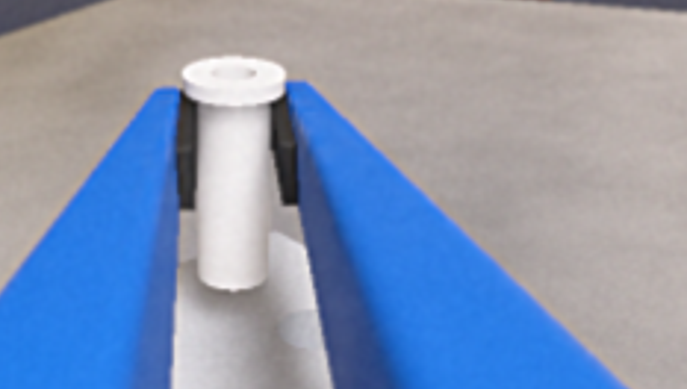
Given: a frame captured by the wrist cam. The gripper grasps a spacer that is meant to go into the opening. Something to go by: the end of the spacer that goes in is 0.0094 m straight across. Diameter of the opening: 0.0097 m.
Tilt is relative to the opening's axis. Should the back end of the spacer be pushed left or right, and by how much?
Left, 2°
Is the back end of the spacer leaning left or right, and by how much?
Right, 2°
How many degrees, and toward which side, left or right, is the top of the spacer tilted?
2 degrees, right
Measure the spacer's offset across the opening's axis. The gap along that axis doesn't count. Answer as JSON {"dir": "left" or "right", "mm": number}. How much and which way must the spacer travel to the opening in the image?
{"dir": "right", "mm": 10.4}
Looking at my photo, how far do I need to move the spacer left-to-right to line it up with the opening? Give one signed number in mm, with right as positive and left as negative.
+10.4 mm
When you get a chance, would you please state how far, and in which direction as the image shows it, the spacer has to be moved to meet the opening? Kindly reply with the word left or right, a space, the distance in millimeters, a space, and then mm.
right 10.4 mm
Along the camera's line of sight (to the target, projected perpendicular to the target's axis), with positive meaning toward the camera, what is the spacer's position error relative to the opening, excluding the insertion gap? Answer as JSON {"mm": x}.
{"mm": -3.1}
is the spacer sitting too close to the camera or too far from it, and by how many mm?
too far from the camera, 3.1 mm
